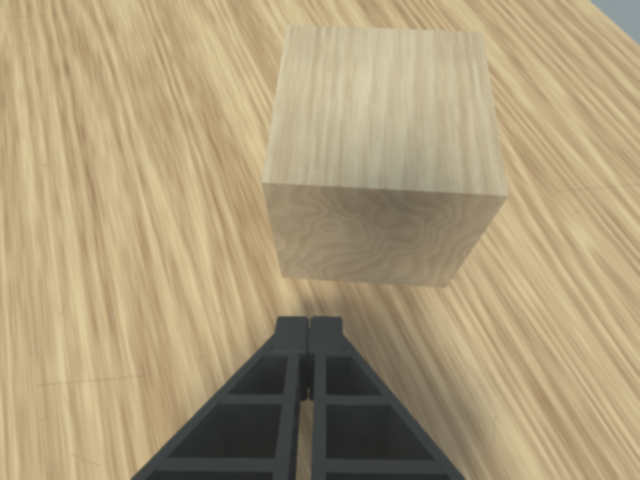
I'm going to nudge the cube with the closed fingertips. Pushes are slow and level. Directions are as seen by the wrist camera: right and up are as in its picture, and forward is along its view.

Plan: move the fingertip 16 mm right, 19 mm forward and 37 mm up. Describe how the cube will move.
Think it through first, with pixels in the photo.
The push goes from (309, 339) to (355, 223).
In the photo, it goes mostly up.
The center of mass is at (372, 166). Projected to the push's height, it's at (370, 183).
The push's line passes through the center of mass.
Pushing up, through the center of mass, slides it with almost no turn.
Answer: It slides along with almost no turn.
